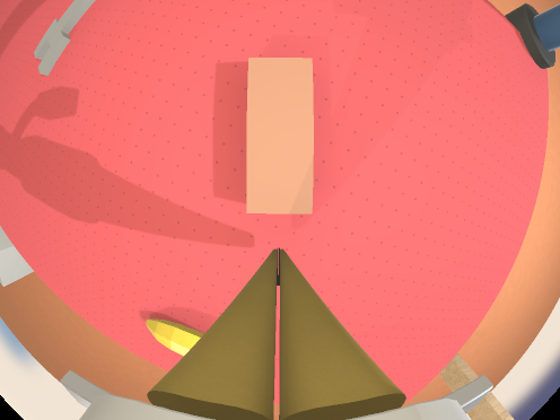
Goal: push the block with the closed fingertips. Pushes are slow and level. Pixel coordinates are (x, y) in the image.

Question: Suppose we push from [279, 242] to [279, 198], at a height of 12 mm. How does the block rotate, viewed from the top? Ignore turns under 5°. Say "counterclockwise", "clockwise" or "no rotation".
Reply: no rotation
